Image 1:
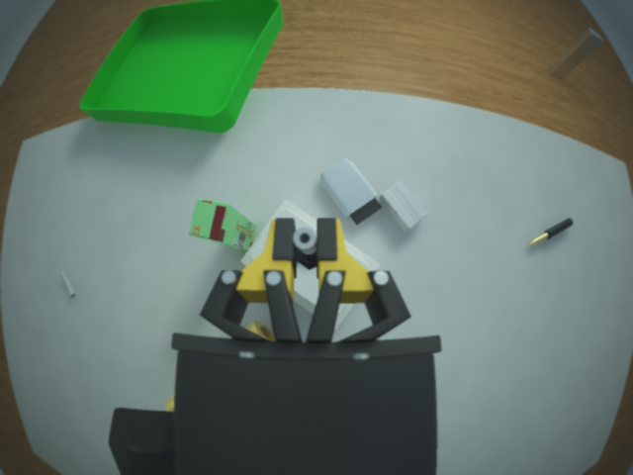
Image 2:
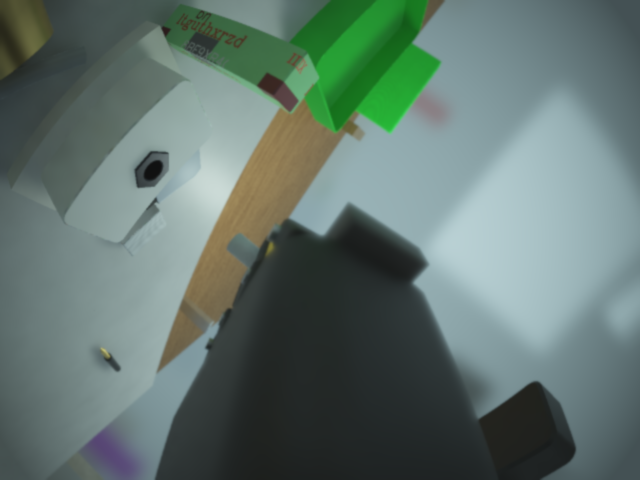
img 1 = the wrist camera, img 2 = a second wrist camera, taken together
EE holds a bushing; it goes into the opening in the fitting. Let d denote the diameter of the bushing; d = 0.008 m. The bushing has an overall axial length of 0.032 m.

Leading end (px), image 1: x=308, y=245
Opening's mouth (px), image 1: x=310, y=254
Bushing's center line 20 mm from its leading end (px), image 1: x=306, y=241
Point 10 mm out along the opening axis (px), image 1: x=310, y=253
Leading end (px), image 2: x=234, y=241
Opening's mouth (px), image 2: x=153, y=170
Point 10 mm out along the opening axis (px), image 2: x=166, y=183
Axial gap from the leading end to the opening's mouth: 48.8 mm
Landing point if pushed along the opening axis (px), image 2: x=155, y=170
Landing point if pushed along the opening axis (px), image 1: x=310, y=252
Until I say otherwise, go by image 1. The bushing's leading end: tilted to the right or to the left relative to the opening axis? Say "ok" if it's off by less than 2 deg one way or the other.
ok
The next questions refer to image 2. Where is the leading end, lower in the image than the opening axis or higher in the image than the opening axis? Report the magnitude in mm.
Higher, 0.6 mm
